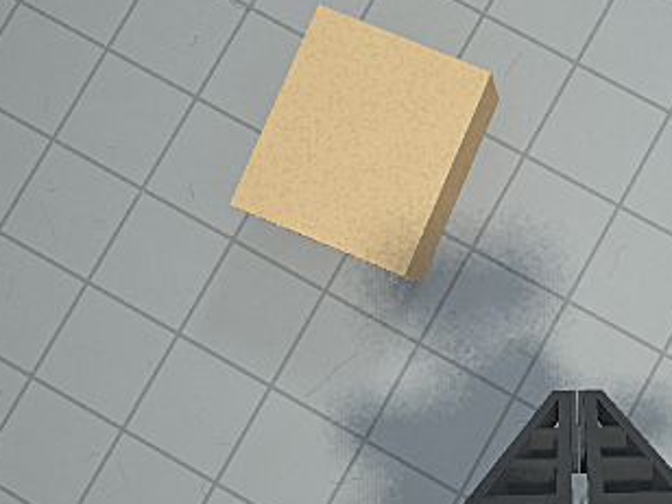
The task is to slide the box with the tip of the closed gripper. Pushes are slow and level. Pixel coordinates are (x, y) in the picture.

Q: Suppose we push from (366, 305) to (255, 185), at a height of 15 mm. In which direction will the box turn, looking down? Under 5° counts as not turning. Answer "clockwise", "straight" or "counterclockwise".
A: clockwise
